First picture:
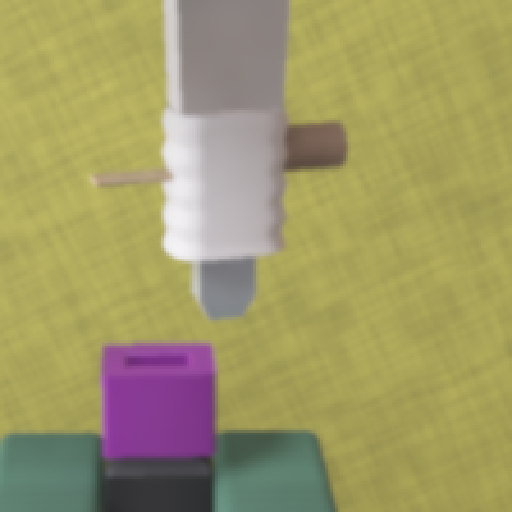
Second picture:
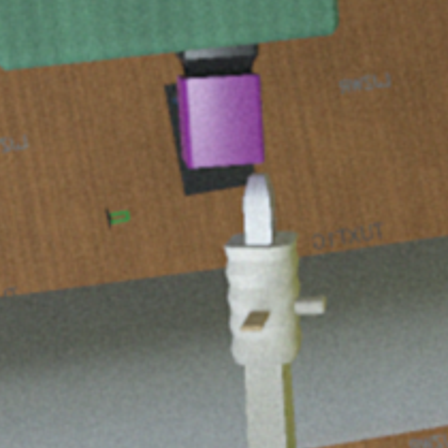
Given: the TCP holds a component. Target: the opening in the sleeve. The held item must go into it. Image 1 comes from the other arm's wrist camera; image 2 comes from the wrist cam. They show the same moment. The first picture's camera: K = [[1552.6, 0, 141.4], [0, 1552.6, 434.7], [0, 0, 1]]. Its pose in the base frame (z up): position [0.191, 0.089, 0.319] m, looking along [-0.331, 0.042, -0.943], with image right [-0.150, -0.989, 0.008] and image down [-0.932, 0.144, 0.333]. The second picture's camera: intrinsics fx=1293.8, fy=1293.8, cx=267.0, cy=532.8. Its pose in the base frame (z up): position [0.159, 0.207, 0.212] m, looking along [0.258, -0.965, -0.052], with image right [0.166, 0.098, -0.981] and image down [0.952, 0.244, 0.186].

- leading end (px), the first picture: (223, 315)
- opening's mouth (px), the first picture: (158, 358)
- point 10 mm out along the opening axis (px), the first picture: (156, 234)
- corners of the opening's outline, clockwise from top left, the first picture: (127, 353), (188, 352), (189, 364), (127, 365)
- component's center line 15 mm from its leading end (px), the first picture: (225, 127)
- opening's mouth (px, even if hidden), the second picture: (222, 159)
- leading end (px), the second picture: (258, 174)
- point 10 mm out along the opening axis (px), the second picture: (229, 275)
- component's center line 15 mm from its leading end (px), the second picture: (267, 336)
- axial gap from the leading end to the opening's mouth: 2.1 mm
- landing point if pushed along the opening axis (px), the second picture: (257, 150)
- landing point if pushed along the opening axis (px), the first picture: (223, 340)
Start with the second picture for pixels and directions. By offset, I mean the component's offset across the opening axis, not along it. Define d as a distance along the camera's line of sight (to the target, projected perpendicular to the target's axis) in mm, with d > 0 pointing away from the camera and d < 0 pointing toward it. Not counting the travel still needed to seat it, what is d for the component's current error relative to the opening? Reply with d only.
5.6
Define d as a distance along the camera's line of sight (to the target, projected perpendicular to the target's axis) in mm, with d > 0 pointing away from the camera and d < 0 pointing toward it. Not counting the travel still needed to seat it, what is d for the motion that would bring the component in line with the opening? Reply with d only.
-5.6
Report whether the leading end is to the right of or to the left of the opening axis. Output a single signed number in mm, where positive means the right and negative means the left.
3.1
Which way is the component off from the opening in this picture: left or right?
right
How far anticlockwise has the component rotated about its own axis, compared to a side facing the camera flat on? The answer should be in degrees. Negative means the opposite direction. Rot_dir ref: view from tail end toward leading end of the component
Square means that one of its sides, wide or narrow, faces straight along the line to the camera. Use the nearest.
8
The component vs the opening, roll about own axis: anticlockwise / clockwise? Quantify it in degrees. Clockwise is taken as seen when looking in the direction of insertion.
14° anticlockwise
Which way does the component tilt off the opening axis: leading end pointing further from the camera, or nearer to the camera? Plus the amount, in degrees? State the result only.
0°
